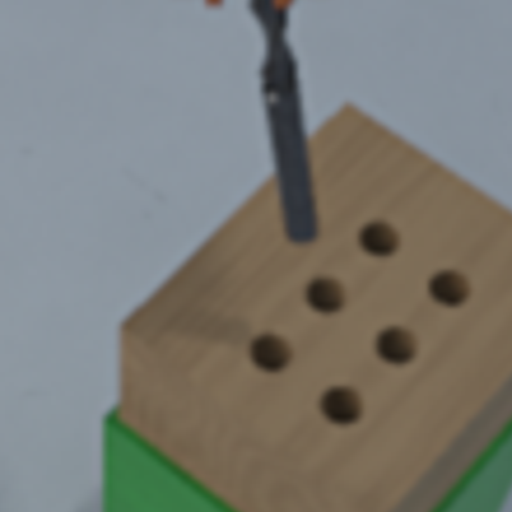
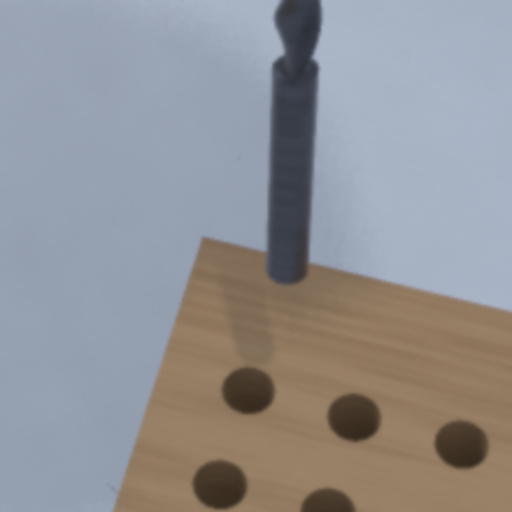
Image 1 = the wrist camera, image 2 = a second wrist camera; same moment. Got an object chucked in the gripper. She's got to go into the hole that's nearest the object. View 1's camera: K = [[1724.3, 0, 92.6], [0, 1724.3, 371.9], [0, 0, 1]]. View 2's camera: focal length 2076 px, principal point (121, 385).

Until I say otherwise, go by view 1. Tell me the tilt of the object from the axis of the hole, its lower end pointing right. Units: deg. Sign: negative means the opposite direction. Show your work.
Lower end at (302, 232)
30 mm back along its center line: (275, 55)
If it were straight, that would be at (332, 65)
The difference has a component of 57.2 px left
At about 10.17 px/mm, that's 57.2 / 10.17 = 5.6 mm
Its top leans asin(5.6 / 30) = 11° that way, so its lower end points right
Answer: 11

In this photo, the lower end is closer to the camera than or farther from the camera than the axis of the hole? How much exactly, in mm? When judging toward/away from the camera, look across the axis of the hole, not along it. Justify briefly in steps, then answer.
View 1: lower end at (302, 232), hole at (270, 352)
View 2: lower end at (287, 272), hole at (248, 390)
Let g be the gap along the axis, d the offset away from view 1's camera, and s the offset to the right in view 1
s ≈ 1.3 mm
In view 1 it looks 14.0 mm out along the axis: 0.49 g + 0.87 d - 0.01 s = 14.0
In view 2 it looks 2.5 mm across the axis (right is positive): 0.94 d + 0.35 s = 2.5
Solving: g = 24.7 mm, d = 2.2 mm
Answer: farther, 2.2 mm

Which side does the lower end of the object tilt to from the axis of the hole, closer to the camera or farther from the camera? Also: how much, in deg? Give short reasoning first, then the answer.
If it were straight, the object would be seen about 34° from end-on
It's seen about 36° from end-on
Its top leans 36 - 34 = 2° farther from the camera, so its lower end points closer to the camera
Answer: closer, 2 deg
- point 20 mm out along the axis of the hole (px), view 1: (284, 268)
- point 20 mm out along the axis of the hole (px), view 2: (257, 291)
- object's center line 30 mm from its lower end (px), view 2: (297, 25)
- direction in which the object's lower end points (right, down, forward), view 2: [0.03, 0.63, 0.77]
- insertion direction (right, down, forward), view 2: [0.01, 0.48, 0.88]
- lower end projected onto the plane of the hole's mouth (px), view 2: (272, 396)
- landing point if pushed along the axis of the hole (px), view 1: (283, 339)

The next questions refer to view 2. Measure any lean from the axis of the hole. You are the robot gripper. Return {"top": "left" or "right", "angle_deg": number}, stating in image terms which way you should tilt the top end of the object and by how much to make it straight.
{"top": "right", "angle_deg": 3}

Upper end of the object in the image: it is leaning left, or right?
left
